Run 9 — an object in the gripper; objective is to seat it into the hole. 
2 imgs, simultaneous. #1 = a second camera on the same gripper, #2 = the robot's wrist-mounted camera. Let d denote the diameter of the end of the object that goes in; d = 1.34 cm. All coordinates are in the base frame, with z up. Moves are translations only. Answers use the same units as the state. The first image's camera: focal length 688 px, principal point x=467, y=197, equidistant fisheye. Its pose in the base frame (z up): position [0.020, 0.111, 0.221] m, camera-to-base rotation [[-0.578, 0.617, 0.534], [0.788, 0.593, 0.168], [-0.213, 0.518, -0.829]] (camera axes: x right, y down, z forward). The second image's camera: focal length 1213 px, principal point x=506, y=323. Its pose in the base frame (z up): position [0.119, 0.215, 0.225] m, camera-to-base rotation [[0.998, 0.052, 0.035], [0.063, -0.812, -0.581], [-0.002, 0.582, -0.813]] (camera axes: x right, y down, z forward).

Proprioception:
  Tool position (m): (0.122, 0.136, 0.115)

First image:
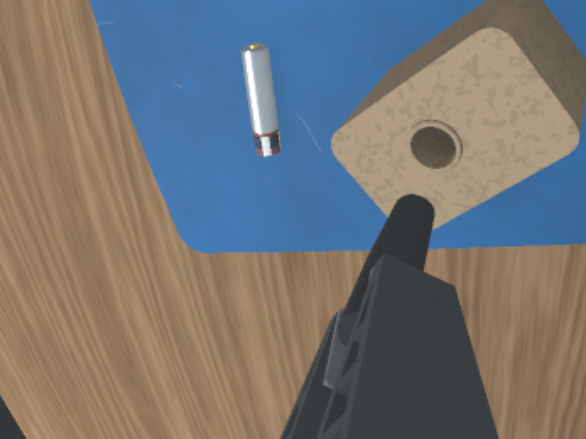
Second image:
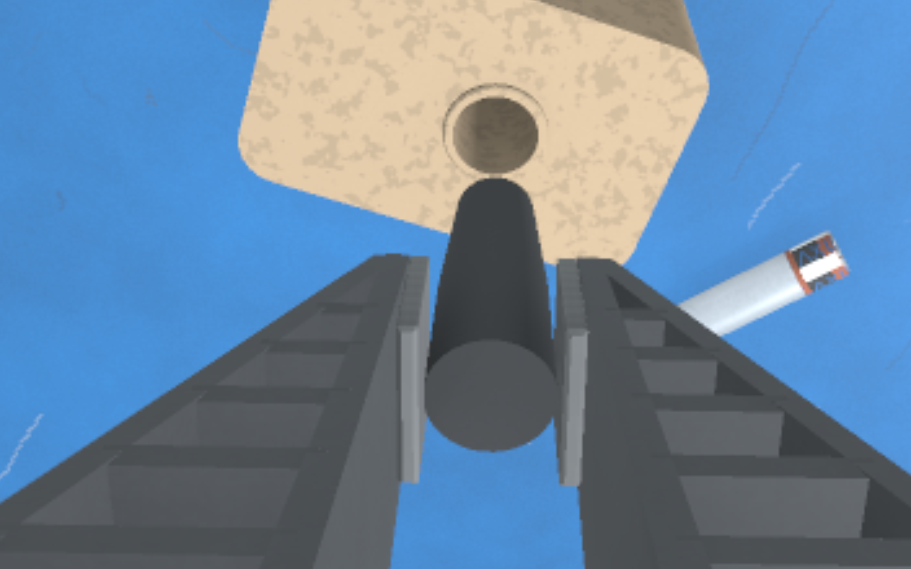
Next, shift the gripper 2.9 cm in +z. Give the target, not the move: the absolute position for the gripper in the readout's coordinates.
(0.122, 0.136, 0.144)
